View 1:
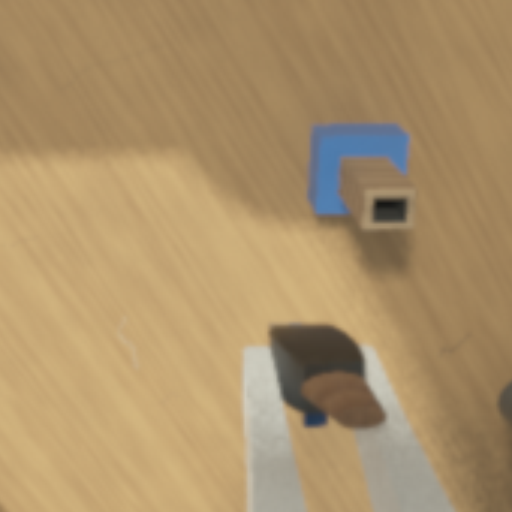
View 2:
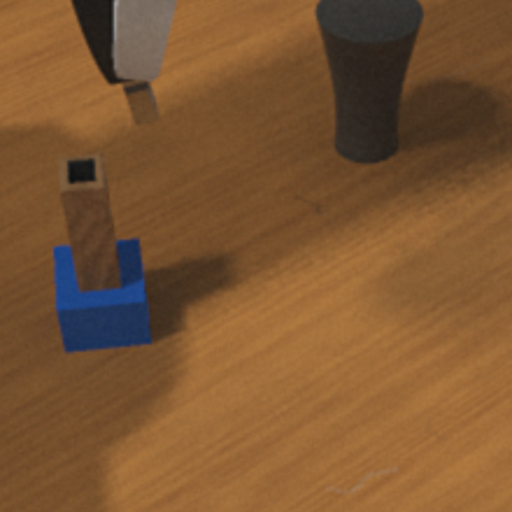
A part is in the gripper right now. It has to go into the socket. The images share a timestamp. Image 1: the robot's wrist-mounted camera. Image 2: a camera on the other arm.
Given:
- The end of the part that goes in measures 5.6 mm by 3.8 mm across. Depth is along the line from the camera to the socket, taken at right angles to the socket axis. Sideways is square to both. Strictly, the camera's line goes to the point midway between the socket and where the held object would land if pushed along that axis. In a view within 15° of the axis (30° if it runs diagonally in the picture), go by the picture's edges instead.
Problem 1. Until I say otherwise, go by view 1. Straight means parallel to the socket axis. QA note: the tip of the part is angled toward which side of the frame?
Left
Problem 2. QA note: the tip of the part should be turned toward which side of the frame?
Right
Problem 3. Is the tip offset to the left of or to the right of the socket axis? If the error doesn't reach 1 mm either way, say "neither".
left
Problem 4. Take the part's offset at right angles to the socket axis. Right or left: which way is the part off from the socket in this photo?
It's off to the left.
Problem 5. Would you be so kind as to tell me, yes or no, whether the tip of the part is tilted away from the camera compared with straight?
Yes
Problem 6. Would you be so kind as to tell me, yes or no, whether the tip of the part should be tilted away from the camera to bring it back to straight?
No
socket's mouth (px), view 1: (389, 209)
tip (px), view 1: (284, 333)
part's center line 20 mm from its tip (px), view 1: (313, 364)
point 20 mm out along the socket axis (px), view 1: (417, 244)
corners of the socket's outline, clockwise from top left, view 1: (374, 198), (407, 198), (405, 220), (372, 221)
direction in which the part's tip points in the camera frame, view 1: [-0.08, -0.22, 0.97]
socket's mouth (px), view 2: (81, 170)
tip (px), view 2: (146, 114)
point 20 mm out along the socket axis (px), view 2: (65, 78)
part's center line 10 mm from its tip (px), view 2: (128, 59)
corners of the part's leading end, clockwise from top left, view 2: (134, 108), (156, 102), (159, 120), (136, 126)
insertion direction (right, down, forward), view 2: [-0.02, 0.63, 0.77]
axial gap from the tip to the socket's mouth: 28.1 mm
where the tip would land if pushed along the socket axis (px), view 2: (162, 248)
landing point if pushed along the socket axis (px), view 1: (264, 275)
